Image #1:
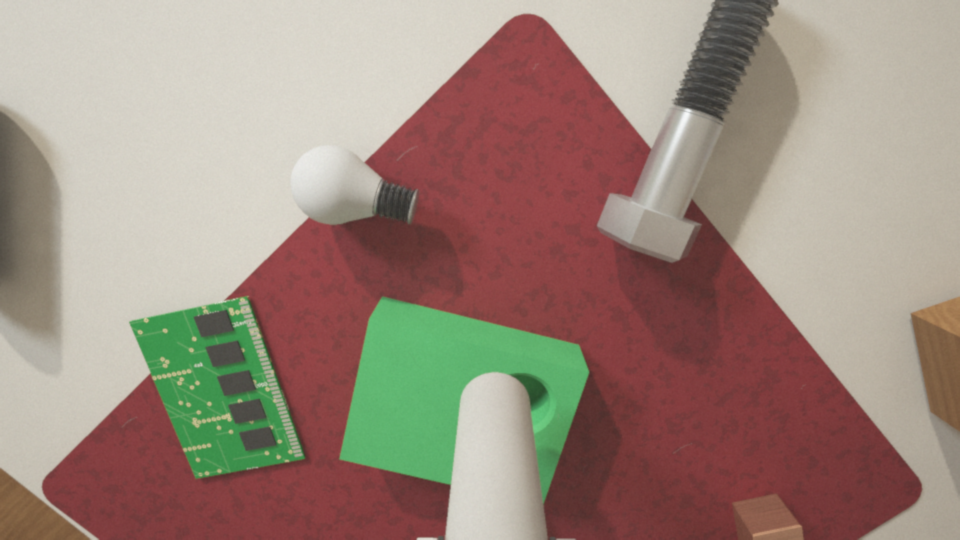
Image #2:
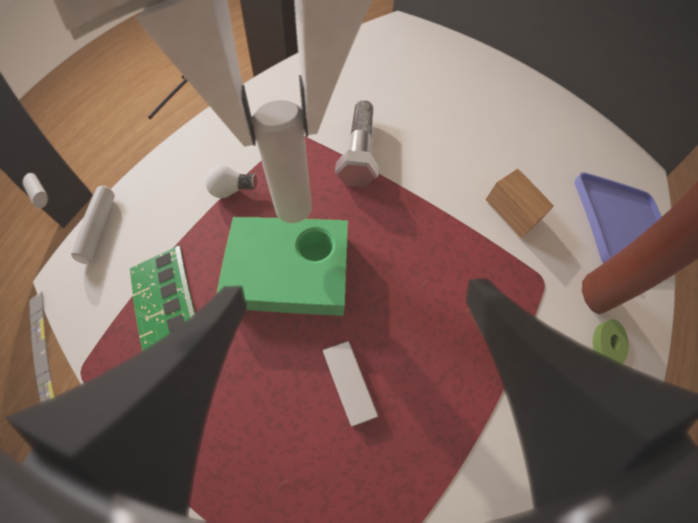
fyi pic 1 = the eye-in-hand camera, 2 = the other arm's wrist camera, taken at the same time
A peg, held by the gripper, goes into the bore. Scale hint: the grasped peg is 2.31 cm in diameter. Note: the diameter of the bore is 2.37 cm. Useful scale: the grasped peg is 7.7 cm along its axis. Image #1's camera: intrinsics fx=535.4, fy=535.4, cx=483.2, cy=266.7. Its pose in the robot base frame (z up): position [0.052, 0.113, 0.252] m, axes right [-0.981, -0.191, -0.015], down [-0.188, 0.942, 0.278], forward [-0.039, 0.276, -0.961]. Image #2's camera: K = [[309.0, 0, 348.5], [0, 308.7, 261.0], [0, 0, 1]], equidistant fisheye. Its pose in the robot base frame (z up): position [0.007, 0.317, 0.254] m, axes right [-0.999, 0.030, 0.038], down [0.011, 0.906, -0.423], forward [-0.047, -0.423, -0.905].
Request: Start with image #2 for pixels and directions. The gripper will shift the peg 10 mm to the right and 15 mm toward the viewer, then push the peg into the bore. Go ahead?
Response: Yes. It's already straight, so go ahead.
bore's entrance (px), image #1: (520, 405)
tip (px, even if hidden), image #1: (495, 400)
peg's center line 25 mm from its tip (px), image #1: (495, 445)
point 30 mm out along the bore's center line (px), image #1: (524, 452)
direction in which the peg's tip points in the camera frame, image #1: [0.02, -0.28, 0.96]
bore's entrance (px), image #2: (315, 244)
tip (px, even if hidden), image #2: (294, 209)
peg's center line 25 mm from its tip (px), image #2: (289, 184)
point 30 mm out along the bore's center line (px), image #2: (312, 220)
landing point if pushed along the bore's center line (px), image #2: (297, 228)
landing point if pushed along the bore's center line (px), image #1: (494, 369)
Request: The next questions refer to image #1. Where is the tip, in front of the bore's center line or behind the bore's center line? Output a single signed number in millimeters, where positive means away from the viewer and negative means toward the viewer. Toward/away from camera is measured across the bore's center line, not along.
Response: -16
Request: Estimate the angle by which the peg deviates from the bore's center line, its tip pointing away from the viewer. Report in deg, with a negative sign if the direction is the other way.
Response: 0
